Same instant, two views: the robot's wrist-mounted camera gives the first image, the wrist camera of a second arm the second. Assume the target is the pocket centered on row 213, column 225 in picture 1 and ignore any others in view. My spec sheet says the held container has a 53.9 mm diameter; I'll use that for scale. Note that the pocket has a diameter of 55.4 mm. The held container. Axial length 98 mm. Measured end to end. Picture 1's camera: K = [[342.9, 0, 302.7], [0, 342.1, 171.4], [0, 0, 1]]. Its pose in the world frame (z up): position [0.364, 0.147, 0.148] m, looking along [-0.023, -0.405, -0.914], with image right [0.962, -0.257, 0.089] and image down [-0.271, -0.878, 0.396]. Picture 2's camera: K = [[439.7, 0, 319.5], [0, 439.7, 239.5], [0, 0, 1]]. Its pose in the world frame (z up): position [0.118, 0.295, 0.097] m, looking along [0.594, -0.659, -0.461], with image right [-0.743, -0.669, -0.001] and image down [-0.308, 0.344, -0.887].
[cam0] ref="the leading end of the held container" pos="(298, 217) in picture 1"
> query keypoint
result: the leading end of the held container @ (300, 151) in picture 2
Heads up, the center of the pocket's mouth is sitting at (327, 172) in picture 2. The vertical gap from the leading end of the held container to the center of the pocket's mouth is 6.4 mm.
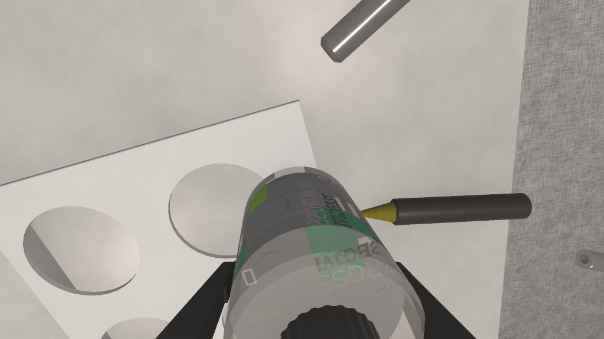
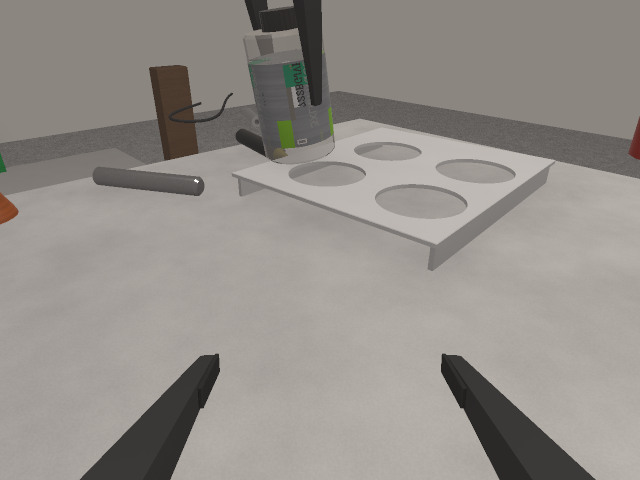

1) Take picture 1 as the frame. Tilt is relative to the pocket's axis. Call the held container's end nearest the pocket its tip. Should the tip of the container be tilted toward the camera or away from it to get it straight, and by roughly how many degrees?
Toward the camera, 8°

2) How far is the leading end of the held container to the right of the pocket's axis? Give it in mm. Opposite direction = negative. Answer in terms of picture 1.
+36.9

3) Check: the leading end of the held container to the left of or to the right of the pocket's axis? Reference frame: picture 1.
Right
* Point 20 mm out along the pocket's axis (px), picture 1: (219, 236)
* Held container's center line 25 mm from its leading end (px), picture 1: (303, 240)
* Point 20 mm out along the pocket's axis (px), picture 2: (327, 145)
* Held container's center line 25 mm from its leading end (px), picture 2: (295, 119)
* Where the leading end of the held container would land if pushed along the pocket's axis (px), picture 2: (300, 159)
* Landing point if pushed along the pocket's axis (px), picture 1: (297, 211)

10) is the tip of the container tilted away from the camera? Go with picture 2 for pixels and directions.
yes

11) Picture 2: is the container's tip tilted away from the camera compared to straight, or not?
yes
